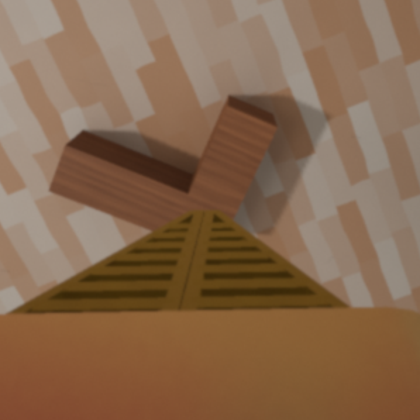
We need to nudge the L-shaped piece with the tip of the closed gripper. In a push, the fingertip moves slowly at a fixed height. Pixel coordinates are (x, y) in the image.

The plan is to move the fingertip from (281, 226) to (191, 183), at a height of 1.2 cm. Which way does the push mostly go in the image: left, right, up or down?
left

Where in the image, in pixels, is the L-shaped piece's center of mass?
(177, 177)

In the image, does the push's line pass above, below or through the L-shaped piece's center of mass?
Through it

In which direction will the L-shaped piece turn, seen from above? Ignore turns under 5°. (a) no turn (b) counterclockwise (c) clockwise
a
